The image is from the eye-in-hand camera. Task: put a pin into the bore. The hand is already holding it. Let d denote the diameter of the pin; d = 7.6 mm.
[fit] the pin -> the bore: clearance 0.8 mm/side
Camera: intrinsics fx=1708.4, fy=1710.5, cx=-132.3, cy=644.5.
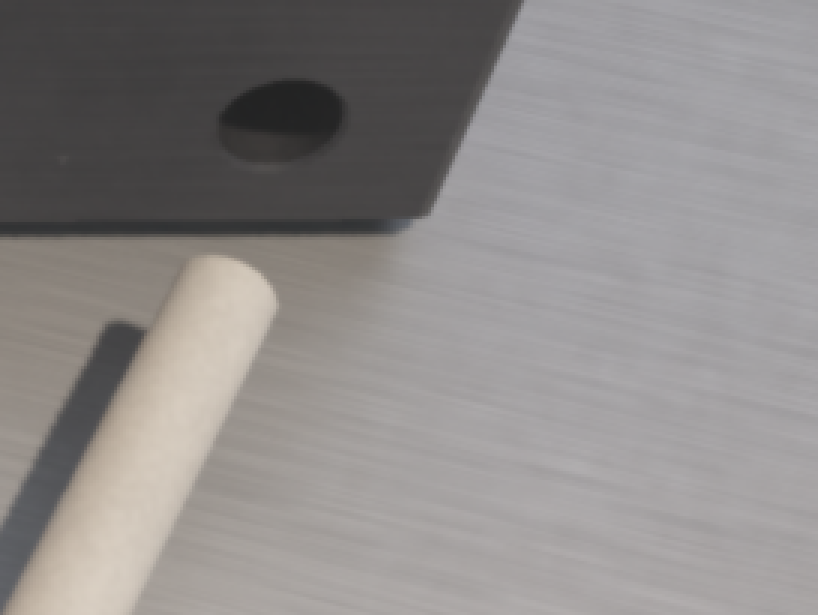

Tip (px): [228, 287]
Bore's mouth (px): [279, 127]
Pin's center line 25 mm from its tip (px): [89, 567]
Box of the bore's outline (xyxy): [217, 84, 342, 168]
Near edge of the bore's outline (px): [276, 85]
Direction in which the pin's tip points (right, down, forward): [0.45, -0.82, 0.35]
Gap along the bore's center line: 13.9 mm
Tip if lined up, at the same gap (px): [298, 279]
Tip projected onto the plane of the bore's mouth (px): [213, 136]
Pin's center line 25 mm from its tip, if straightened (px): [260, 599]
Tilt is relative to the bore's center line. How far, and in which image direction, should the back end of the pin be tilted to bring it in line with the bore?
26° to the right
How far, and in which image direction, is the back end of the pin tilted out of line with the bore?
26° to the left
